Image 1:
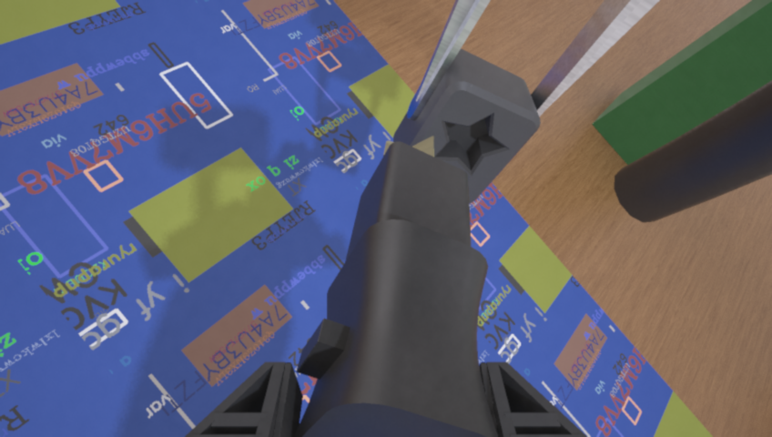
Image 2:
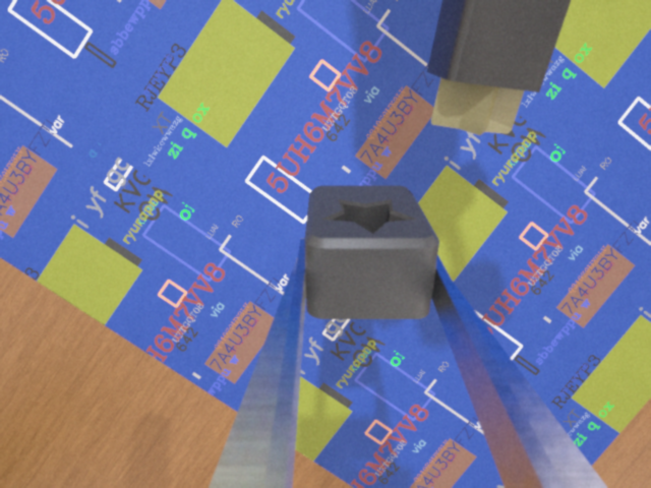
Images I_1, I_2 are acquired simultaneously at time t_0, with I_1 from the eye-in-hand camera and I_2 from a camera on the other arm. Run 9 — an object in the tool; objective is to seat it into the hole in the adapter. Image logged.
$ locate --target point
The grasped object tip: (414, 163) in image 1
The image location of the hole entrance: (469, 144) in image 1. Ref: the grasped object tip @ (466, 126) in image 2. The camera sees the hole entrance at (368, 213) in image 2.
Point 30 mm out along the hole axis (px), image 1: (480, 202)
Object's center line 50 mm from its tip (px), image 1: (400, 296)
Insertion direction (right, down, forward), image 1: [0.01, -0.74, 0.68]
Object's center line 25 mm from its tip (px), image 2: (493, 26)
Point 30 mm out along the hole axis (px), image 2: (373, 116)
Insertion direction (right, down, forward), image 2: [0.00, 0.89, 0.45]
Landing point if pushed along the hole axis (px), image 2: (452, 217)
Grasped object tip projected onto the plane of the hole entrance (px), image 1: (412, 111)
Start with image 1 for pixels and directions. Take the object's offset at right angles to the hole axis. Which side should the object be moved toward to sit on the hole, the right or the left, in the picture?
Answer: right
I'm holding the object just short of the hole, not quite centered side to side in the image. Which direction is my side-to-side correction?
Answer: Rightward.
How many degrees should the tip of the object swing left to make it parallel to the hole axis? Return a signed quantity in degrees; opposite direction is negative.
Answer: +5
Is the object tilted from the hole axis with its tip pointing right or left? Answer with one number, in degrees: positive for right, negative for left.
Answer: +5
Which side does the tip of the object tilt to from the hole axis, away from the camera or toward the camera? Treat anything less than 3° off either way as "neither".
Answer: Away
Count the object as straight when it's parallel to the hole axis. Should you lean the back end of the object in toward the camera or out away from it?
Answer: away
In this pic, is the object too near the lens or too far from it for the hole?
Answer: Too near
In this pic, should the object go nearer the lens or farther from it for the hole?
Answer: Farther
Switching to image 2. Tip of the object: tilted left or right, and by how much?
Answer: Left by 7°
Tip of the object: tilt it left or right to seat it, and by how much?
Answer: Right by 7°
